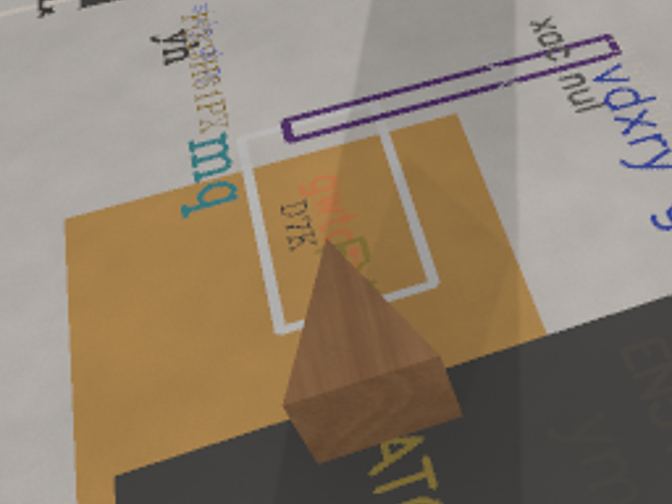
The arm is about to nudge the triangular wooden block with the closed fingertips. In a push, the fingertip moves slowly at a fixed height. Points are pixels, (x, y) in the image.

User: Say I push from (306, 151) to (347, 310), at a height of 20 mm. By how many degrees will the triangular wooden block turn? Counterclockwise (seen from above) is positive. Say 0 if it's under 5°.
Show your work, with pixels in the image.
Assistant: In the image, it goes mostly down.
The center of mass is at (364, 361). Projected to the push's height, it's at (357, 346).
The push's line passes through the center of mass.
Pushing down, through the center of mass, slides it with almost no turn.
Answer: 0
